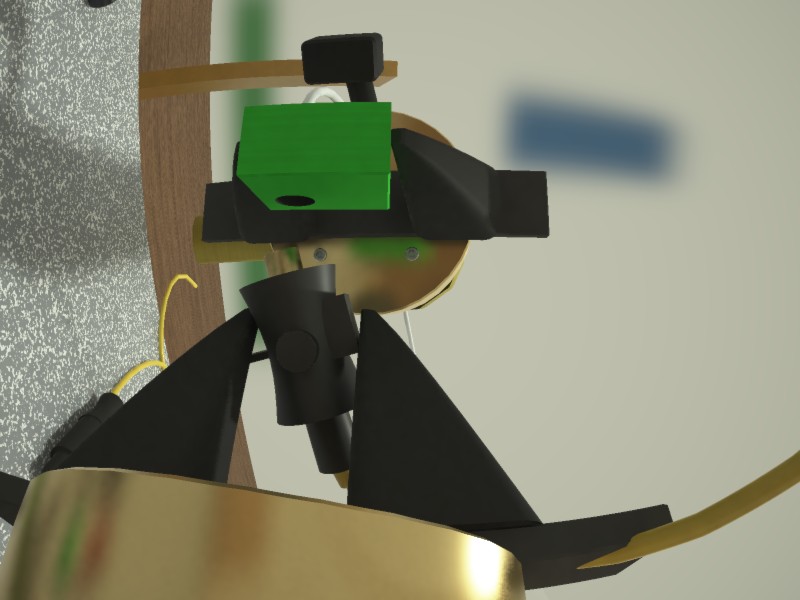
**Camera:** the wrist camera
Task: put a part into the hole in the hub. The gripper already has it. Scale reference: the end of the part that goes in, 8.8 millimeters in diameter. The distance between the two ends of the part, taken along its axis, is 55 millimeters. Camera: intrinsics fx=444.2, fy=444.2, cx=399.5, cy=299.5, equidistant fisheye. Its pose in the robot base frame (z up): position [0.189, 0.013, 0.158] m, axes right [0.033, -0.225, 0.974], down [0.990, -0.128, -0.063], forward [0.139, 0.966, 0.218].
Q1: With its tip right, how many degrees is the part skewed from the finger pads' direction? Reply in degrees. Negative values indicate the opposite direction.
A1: -16
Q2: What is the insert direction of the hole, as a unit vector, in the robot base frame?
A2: [-0.98, 0.18, 0.08]
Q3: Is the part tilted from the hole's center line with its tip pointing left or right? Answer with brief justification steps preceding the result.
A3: Tip at (280, 252)
50 mm back along its center line: (336, 446)
If it were straight, that would be at (280, 455)
The difference has a component of 56.3 px right
At about 4.0 px/mm, that's 56.3 / 4.0 = 14.1 mm
Its tail end leans asin(14.1 / 50) = 16° that way, so its tip points left
=> Left
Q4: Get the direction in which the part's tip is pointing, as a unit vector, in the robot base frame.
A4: [-0.97, 0.16, -0.20]
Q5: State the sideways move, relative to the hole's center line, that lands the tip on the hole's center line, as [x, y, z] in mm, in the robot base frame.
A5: [0.1, -0.6, 2.9]
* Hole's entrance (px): (295, 201)
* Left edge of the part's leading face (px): (264, 256)
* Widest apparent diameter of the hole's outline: 40 px
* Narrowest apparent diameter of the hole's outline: 11 px
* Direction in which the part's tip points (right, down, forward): [-0.26, -0.96, -0.02]
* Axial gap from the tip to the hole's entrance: 12.9 mm
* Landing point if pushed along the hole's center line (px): (283, 201)
